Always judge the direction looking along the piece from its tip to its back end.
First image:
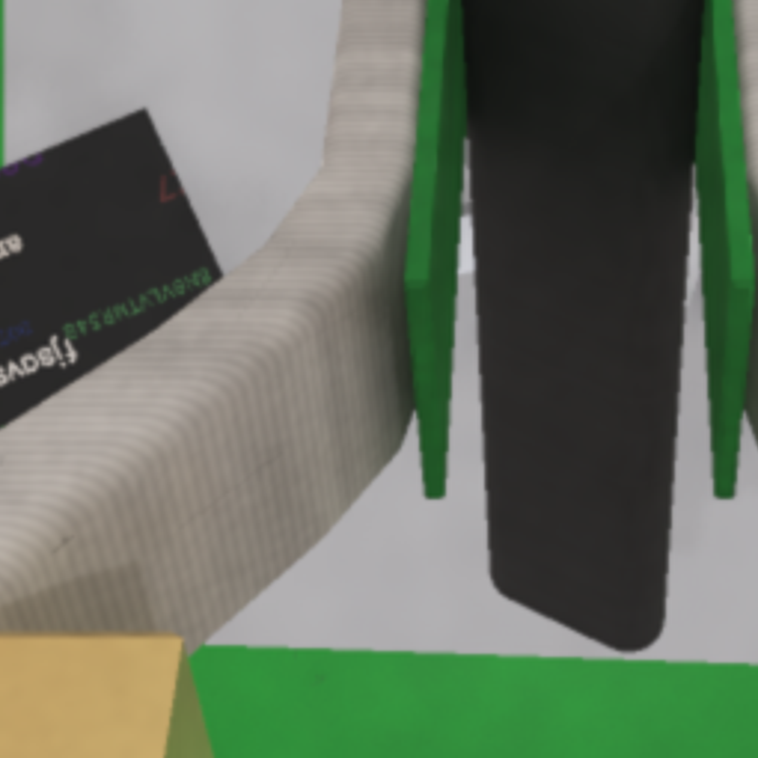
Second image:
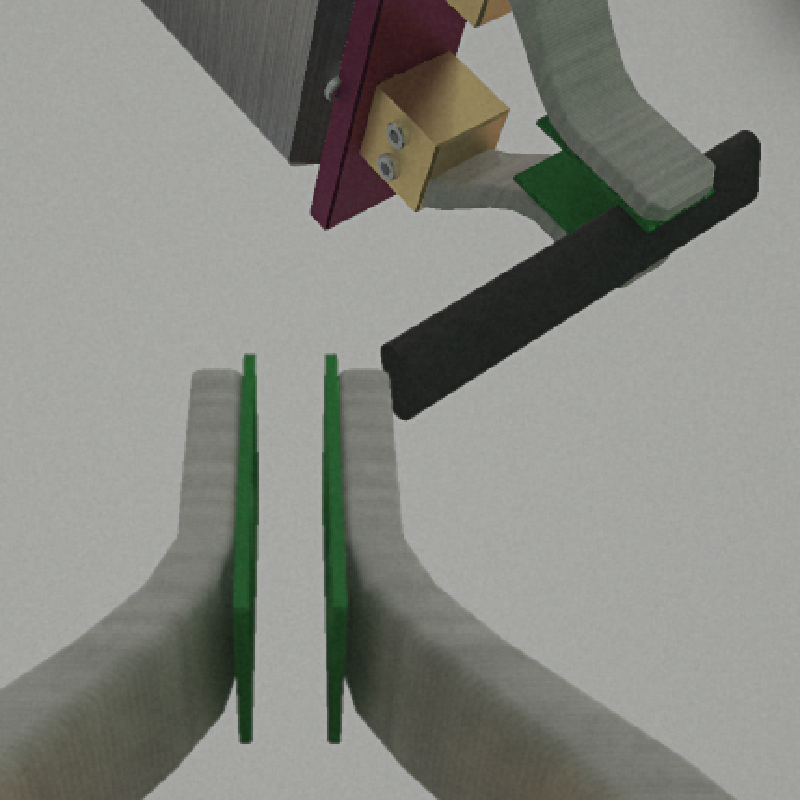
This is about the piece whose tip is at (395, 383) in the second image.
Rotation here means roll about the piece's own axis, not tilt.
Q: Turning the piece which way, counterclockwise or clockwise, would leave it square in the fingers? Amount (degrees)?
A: clockwise, 28°
